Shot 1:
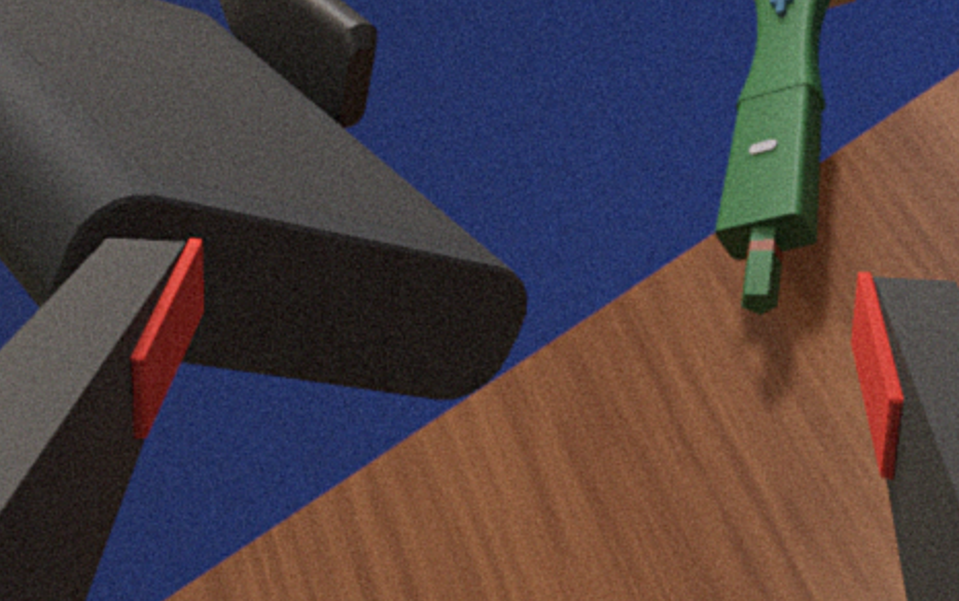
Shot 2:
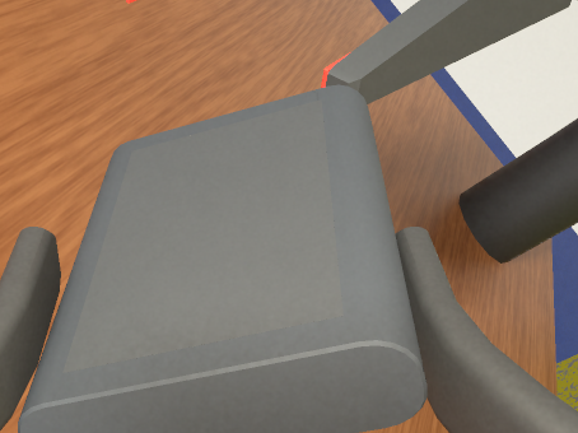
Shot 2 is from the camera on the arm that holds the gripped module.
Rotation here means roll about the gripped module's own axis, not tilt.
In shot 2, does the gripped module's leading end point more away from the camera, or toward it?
Away

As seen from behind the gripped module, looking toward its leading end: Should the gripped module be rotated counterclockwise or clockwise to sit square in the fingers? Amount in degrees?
18.4° clockwise
